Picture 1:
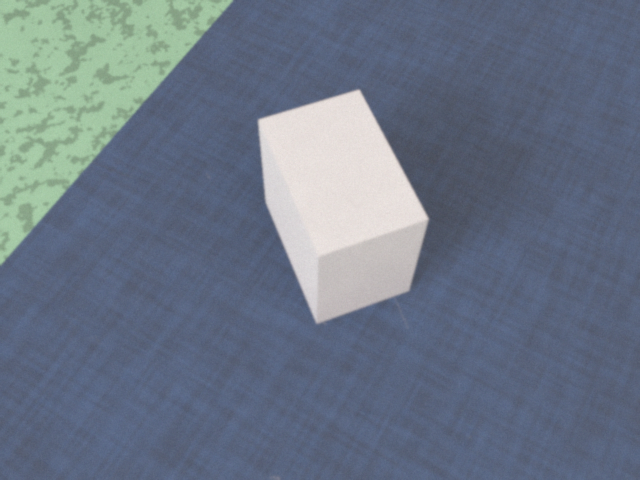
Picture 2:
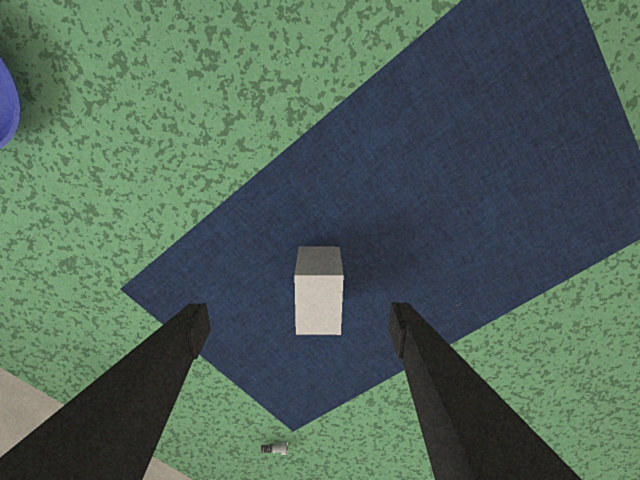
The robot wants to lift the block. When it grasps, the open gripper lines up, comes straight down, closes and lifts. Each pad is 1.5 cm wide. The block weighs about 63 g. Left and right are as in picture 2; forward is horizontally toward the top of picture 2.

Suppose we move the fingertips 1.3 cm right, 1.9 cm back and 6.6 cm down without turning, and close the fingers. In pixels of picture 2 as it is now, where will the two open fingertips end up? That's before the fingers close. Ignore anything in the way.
[262, 278] and [386, 278]

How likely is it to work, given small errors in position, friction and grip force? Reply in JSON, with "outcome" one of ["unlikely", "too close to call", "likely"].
{"outcome": "too close to call"}
